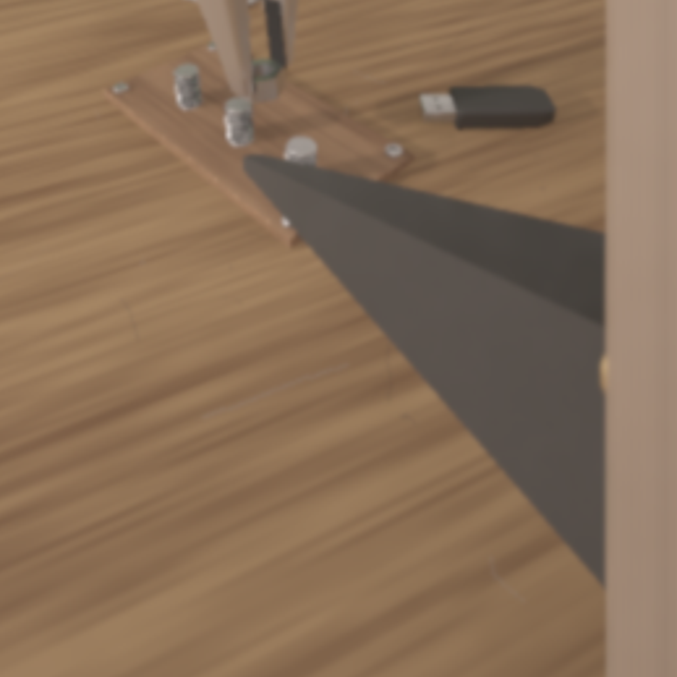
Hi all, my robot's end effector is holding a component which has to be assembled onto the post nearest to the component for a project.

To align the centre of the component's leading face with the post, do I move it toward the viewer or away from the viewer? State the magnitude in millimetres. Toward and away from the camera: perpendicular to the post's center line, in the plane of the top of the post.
toward, 1.1 mm
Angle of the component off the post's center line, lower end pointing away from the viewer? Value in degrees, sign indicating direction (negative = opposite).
-3
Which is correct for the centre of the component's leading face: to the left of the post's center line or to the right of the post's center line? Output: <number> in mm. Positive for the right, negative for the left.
8.3
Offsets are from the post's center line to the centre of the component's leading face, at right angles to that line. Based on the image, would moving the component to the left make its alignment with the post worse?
No
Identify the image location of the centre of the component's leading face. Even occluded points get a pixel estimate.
(260, 90)
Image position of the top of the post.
(238, 104)
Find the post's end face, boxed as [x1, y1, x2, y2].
[225, 97, 251, 112]
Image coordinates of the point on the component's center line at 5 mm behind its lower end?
(259, 78)
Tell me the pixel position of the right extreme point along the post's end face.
(251, 103)
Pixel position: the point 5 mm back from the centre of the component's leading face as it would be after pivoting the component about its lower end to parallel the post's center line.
(260, 79)
